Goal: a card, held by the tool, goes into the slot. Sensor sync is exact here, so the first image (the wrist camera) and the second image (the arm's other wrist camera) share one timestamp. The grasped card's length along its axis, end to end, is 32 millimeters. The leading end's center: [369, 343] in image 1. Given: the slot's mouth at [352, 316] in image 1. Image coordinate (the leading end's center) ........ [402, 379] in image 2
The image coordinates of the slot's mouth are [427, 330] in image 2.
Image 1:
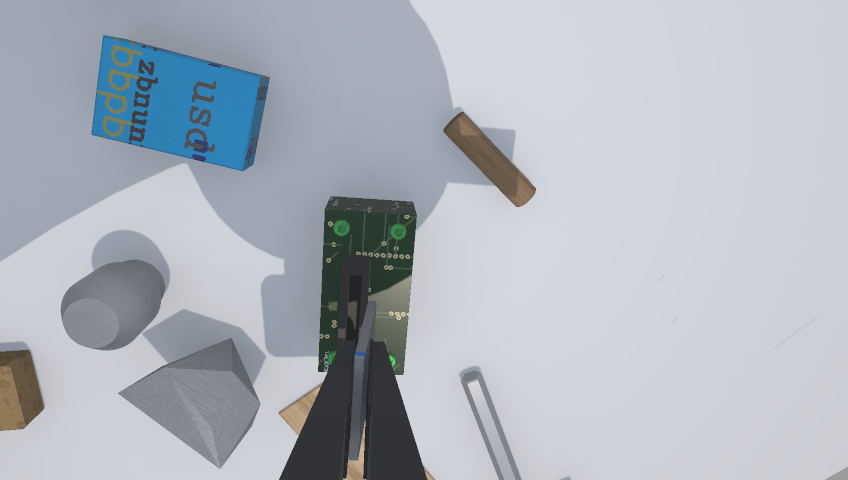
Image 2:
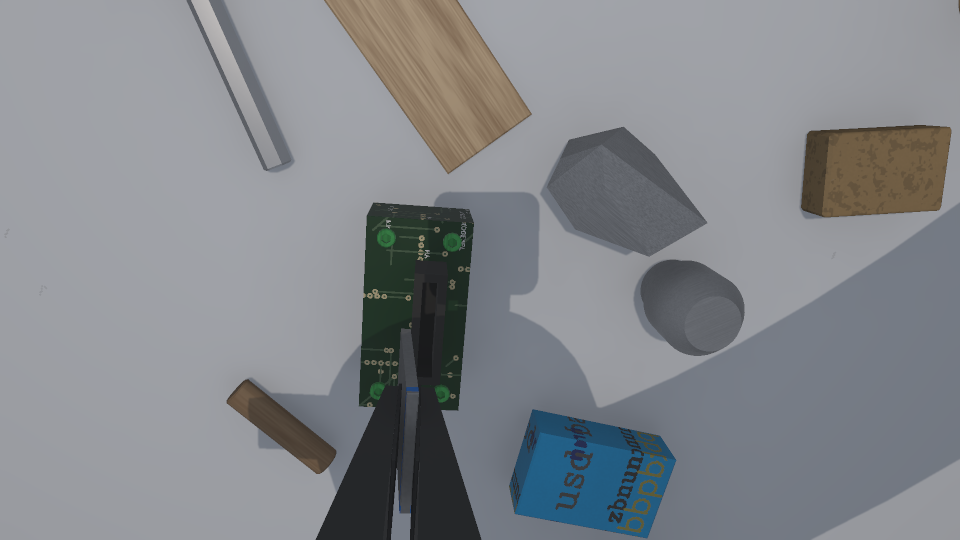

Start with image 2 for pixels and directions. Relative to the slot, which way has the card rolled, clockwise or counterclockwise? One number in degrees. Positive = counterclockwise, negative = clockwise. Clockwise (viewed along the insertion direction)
0

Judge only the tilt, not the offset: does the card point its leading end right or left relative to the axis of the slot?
Left

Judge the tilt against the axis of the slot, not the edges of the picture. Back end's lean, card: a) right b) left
a

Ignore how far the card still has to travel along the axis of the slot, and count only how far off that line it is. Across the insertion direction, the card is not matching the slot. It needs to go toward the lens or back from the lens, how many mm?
Toward the lens, 2.6 mm.
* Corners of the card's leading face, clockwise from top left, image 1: [368, 300], [376, 300], [371, 385], [363, 385]
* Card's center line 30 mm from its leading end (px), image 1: [357, 405]
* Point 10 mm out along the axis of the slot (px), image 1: [351, 329]
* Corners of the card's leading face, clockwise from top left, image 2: [400, 328], [410, 328], [404, 427], [395, 427]
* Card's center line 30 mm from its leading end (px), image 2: [408, 449]
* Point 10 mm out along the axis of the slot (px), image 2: [427, 345]
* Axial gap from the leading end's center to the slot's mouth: 24.3 mm
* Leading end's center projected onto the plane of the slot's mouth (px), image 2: [406, 339]
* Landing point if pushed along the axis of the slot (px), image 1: [371, 308]

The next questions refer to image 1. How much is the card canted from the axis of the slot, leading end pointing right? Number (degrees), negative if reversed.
4

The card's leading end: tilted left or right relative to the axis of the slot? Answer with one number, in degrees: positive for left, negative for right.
-4

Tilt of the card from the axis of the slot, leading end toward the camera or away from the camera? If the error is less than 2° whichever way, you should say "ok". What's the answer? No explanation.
ok
